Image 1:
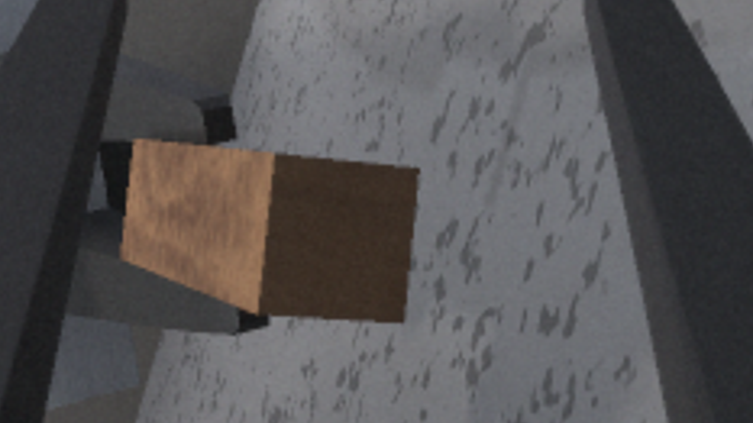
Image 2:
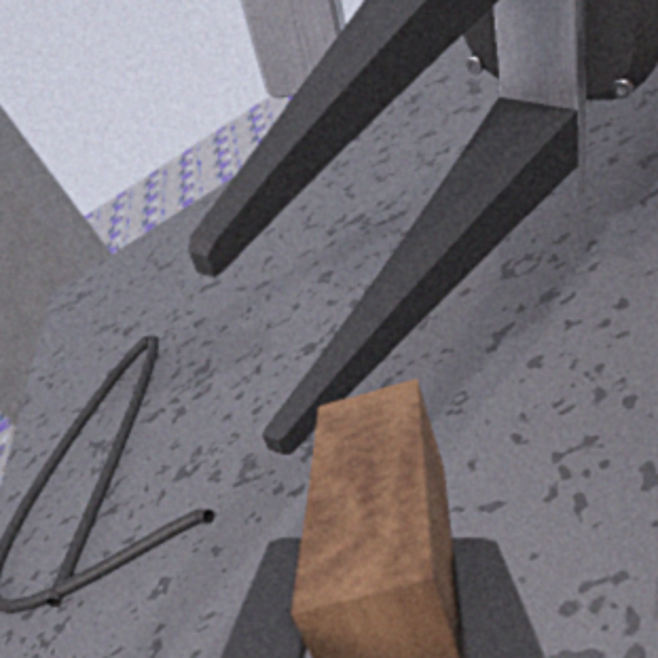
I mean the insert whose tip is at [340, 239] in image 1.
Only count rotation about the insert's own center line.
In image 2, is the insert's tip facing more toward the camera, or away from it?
away

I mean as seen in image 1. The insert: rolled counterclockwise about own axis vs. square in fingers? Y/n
no

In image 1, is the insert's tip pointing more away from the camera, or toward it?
toward

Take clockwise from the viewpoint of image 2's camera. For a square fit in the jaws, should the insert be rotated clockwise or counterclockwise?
clockwise

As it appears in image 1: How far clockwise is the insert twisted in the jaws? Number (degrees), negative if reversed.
17

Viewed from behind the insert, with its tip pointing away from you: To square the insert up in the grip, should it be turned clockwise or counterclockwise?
clockwise
